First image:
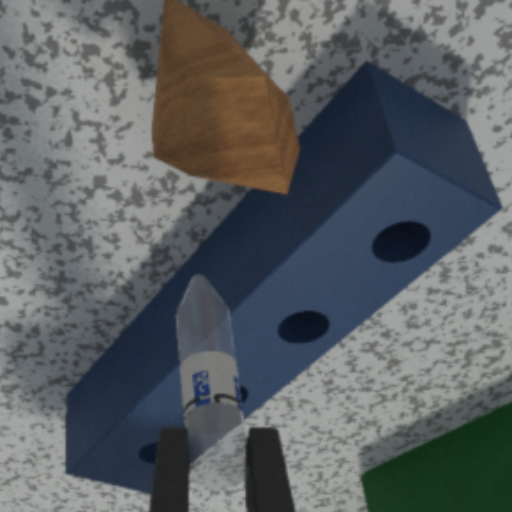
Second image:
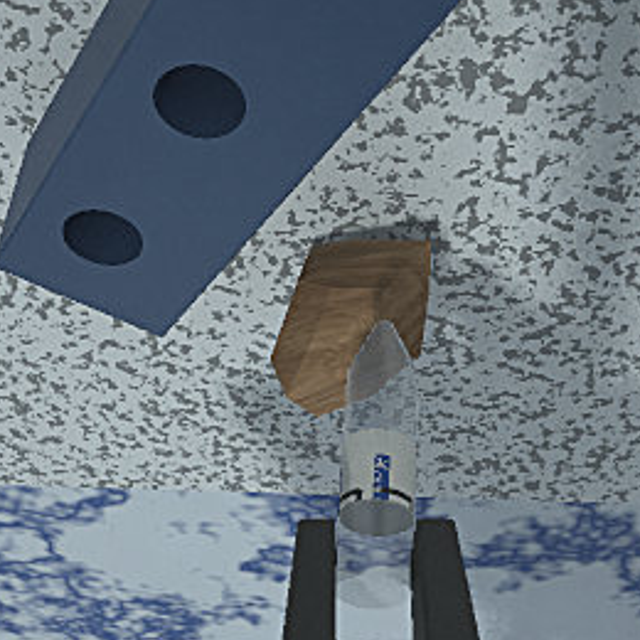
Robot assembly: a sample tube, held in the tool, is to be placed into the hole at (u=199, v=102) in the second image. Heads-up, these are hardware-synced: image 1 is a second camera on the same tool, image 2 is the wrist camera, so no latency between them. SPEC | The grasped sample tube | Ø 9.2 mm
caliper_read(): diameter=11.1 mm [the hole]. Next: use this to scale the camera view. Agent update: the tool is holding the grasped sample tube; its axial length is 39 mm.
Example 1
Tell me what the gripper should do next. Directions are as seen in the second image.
Shift the sample tube 26 mm left and 26 mm towards the camera. Then push it straight in.
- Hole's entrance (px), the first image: [303, 327]
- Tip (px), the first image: [198, 278]
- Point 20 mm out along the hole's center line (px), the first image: [319, 406]
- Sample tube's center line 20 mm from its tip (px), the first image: [208, 370]
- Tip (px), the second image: [384, 325]
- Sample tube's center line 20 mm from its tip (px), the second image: [379, 451]
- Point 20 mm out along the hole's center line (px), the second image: [177, 227]
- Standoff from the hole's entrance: 10 mm
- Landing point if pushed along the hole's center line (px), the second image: [387, 269]
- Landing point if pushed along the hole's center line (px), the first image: [194, 239]
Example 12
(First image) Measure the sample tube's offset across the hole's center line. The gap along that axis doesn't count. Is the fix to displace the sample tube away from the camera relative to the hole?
Yes
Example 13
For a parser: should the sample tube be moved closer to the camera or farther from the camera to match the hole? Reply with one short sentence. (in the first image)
It should be moved farther from the camera.
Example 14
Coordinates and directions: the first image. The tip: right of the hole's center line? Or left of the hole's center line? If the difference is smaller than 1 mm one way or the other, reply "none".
Left
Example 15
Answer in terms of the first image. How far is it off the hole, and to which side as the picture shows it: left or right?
18 mm to the left
